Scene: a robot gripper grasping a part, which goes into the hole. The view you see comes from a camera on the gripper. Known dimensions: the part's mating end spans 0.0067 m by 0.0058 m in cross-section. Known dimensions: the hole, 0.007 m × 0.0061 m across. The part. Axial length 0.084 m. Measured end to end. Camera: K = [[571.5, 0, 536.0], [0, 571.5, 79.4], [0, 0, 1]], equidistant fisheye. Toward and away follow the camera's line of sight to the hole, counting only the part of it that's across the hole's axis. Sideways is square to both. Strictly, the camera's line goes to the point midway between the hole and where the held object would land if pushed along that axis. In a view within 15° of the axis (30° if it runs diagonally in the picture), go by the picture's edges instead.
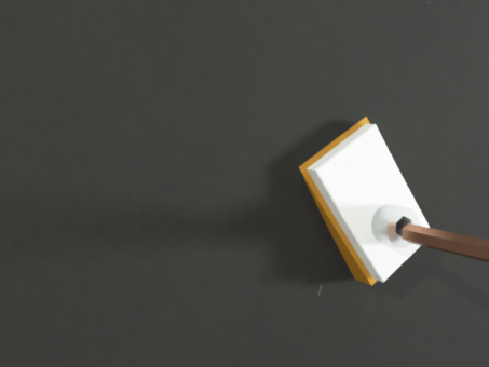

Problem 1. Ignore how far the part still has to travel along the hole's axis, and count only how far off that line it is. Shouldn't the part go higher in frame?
Yes
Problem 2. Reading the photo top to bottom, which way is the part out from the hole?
Toward the bottom
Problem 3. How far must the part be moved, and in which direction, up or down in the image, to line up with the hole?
1.4 mm up
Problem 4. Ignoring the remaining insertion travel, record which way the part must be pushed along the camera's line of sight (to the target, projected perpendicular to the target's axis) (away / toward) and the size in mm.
Toward, 1.2 mm
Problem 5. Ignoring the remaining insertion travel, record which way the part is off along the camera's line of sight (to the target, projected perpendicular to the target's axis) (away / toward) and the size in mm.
Away, 1.2 mm
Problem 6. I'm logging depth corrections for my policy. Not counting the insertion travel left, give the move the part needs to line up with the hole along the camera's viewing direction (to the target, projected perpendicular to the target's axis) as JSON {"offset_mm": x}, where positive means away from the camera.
{"offset_mm": -1.2}
